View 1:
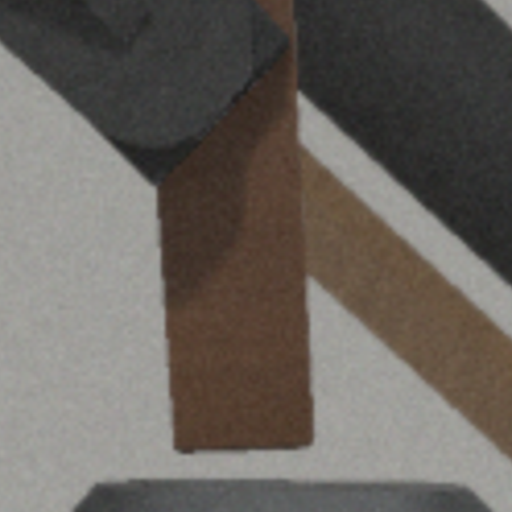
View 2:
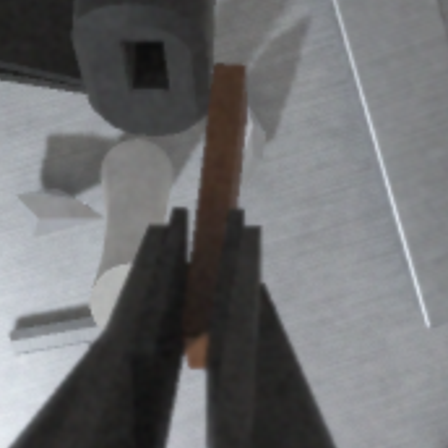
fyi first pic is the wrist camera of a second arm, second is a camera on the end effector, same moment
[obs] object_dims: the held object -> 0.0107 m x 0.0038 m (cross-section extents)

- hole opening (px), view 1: [226, 484]
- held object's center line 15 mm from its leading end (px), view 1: [233, 248]
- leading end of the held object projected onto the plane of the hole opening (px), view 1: [245, 475]
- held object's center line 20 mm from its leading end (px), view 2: [214, 233]
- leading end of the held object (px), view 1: [245, 449]

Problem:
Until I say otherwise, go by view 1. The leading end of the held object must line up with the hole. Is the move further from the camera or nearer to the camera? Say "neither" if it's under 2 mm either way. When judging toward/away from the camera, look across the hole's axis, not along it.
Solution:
nearer

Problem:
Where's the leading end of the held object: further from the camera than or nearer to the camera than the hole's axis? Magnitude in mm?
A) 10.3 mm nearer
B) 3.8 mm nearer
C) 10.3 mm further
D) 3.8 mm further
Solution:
C

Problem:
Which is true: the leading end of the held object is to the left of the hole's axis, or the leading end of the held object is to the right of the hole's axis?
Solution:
right

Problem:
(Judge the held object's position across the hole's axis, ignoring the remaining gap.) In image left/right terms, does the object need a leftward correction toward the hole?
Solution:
Yes
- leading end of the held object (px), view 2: [231, 86]

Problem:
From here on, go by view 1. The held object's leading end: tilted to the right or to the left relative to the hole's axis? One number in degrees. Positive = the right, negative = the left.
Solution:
+3
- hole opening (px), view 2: [147, 68]

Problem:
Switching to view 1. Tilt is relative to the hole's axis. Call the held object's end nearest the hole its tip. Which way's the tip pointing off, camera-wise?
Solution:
Away from the camera.

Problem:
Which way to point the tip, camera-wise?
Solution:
Toward the camera.
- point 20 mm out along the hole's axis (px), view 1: [223, 198]
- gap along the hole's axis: 2.0 mm
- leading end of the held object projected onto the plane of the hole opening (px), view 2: [232, 72]
